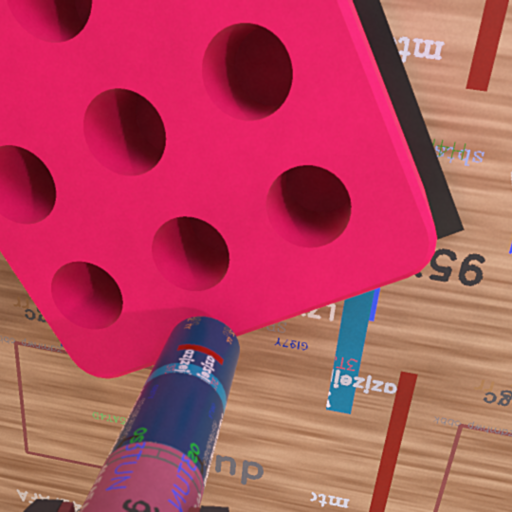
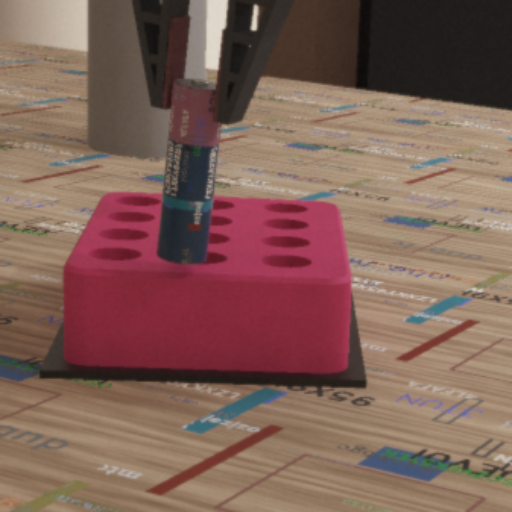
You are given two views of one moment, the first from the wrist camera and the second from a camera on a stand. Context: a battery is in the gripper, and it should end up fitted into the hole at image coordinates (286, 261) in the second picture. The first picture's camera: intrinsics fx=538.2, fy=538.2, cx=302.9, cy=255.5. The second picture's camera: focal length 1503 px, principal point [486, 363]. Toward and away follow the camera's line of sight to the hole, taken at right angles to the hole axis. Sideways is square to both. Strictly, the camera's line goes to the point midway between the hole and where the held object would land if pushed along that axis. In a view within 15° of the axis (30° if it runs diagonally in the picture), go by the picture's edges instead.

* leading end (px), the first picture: [204, 347]
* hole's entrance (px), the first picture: [308, 207]
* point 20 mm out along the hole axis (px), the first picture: [295, 236]
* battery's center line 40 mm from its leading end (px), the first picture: [160, 462]
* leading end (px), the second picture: [181, 257]
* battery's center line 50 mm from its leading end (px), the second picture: [195, 125]
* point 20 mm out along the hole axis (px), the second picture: [287, 210]
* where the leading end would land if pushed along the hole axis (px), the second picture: [181, 271]
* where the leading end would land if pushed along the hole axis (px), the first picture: [210, 336]
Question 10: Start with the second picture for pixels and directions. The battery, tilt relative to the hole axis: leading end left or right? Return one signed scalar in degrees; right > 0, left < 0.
-5
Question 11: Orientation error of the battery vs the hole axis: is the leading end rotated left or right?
left
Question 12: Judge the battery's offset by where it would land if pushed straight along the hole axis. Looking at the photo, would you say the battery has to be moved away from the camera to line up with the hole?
Yes
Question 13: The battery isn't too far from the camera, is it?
No, it isn't.
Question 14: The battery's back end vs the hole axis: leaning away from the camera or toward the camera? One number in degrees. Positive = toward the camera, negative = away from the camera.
3
